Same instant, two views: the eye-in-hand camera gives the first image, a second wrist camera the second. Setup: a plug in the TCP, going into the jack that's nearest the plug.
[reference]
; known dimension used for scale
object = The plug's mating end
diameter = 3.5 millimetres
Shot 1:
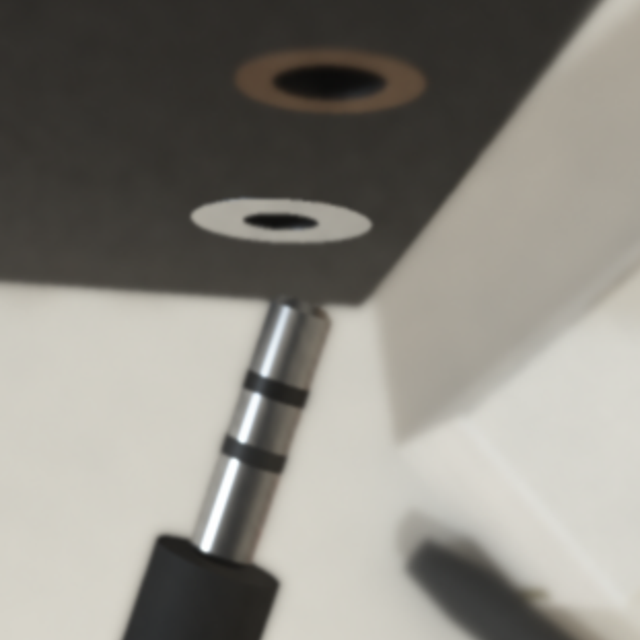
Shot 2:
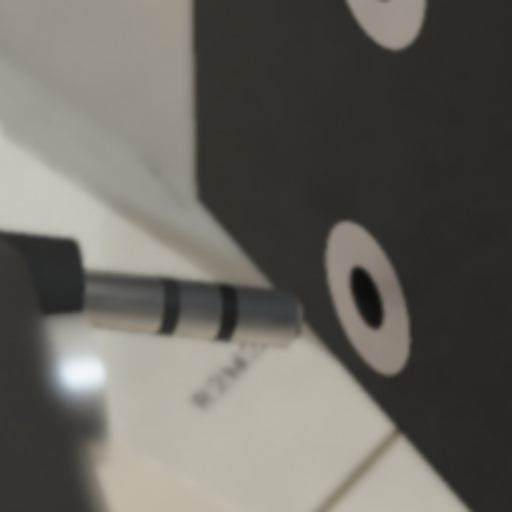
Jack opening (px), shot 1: (280, 221)
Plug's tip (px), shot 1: (305, 301)
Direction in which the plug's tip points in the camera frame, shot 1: [0.33, -0.95, 0.03]
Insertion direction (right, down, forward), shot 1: [0.08, -0.96, 0.27]
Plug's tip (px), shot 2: (295, 320)
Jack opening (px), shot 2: (367, 297)
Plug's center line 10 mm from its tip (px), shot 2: (133, 302)
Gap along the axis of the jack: 4 mm
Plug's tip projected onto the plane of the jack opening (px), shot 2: (353, 304)
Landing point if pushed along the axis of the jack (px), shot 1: (308, 229)

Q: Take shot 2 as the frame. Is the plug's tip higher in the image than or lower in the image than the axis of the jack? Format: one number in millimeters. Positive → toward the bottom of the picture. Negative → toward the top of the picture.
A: 0

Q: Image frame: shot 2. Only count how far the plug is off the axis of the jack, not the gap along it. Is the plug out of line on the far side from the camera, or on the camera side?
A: On the far side from the camera, 2 mm.

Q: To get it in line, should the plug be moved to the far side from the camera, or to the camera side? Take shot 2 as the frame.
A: To the camera side, 2 mm.
